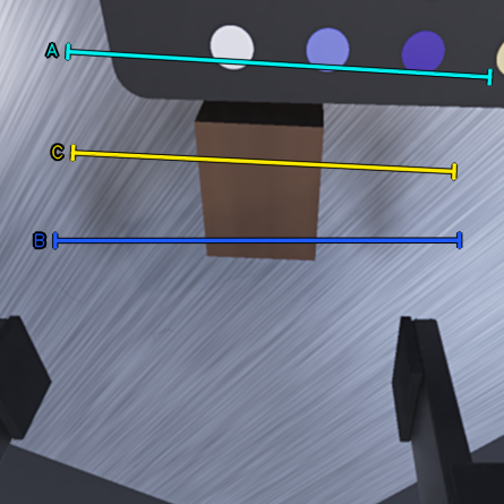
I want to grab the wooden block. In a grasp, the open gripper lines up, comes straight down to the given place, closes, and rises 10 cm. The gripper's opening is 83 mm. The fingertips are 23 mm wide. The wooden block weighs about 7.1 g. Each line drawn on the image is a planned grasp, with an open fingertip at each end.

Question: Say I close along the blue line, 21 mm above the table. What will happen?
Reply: The fingers miss it, and close on air.
